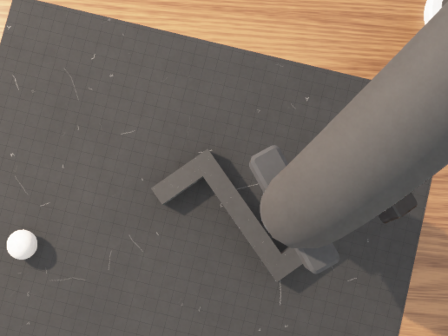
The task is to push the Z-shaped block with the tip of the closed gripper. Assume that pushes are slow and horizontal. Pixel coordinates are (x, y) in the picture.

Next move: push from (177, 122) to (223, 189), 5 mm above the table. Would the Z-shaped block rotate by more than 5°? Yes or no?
No
